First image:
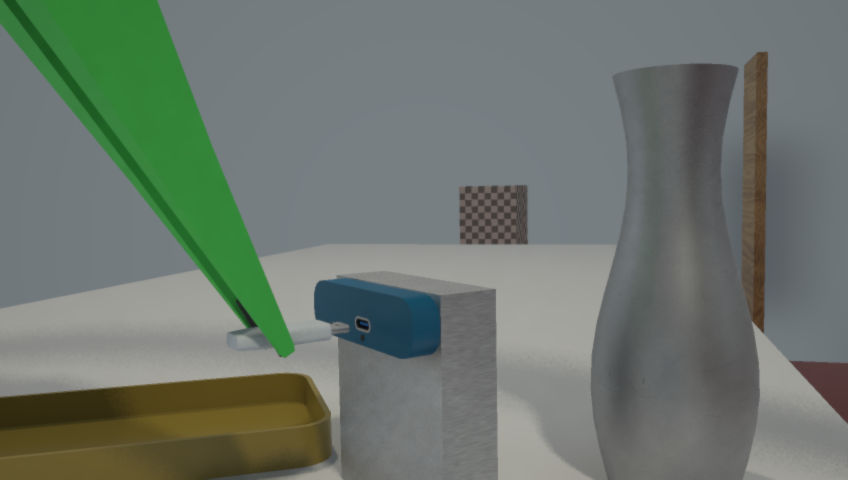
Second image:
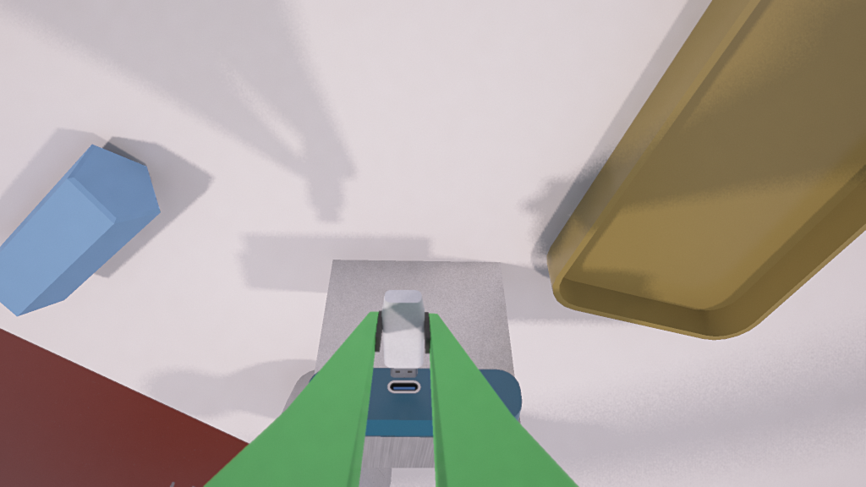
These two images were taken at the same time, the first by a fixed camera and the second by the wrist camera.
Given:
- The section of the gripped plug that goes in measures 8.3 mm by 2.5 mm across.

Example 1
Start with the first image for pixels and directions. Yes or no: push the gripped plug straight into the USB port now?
Yes. It's lined up and straight, so push it straight in.
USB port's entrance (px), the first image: [362, 324]
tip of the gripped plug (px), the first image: [344, 327]
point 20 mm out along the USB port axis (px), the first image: [305, 331]
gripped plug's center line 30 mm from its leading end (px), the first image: [252, 338]
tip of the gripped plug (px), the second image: [403, 374]
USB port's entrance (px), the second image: [404, 386]
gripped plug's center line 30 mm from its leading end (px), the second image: [403, 311]
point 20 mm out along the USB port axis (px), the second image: [403, 348]
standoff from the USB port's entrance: 6.7 mm
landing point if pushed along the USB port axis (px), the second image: [404, 386]
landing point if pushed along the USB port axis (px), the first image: [362, 324]
